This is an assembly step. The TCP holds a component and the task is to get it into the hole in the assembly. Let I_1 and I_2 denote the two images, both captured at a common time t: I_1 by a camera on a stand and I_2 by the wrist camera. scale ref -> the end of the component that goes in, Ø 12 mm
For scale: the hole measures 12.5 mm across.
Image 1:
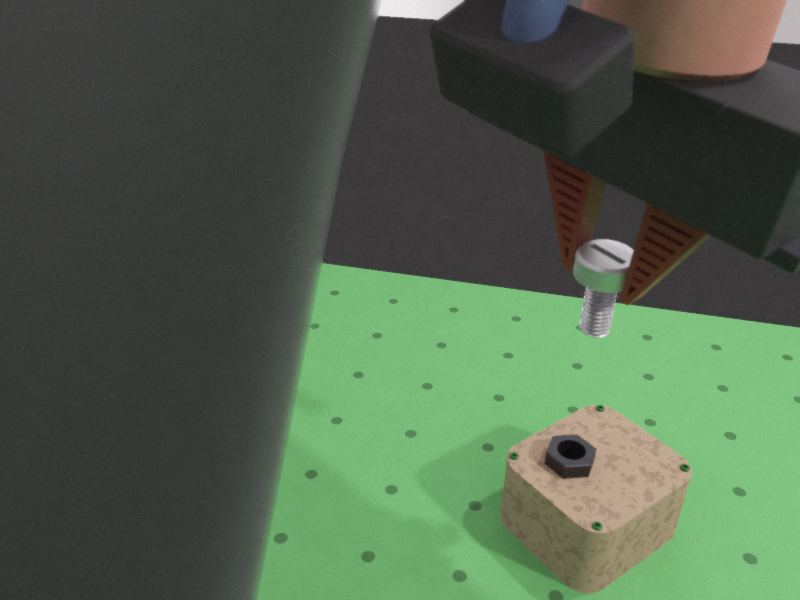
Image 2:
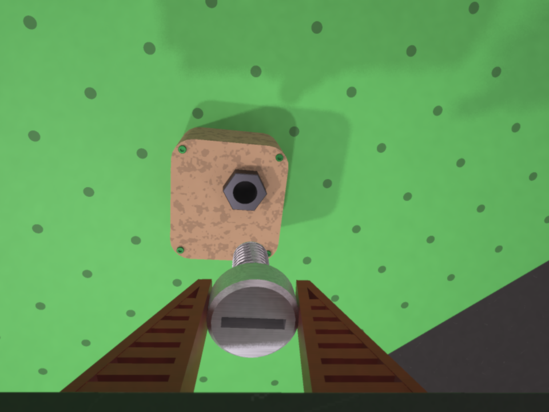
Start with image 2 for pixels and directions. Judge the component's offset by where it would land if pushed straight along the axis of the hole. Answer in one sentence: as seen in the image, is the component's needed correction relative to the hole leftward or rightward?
Its needed correction is rightward.
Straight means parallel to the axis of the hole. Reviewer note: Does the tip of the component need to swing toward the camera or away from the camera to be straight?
The tip needs to swing 3° toward the camera.
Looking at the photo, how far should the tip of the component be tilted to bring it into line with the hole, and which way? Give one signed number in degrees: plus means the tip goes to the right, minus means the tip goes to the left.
-2°
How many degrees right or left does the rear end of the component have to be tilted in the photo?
2° right.
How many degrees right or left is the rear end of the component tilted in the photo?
2° left.
